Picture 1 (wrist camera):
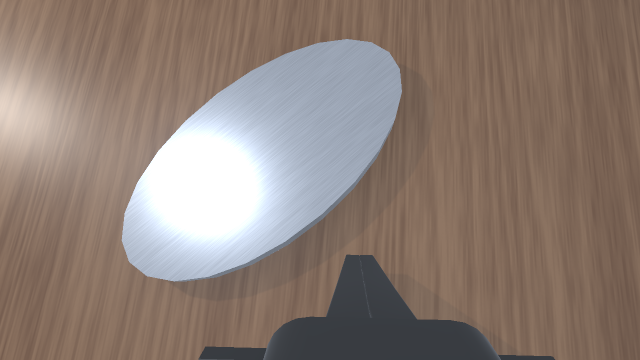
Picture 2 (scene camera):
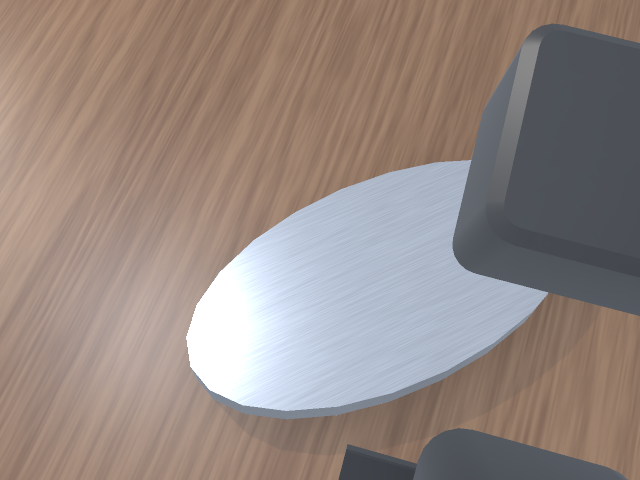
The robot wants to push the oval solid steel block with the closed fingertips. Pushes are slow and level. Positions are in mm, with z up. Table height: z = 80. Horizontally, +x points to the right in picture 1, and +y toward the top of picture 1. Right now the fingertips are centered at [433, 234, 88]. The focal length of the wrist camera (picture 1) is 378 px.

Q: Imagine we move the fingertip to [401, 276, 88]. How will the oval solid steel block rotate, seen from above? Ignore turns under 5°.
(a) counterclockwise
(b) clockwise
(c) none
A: c

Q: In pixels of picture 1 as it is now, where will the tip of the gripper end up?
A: [290, 177]

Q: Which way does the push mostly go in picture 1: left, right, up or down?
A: up

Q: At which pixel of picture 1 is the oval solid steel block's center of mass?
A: [269, 154]

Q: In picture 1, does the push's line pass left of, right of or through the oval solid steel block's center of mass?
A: Through it

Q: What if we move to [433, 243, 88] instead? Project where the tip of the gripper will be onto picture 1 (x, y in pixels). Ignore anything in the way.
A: [358, 248]
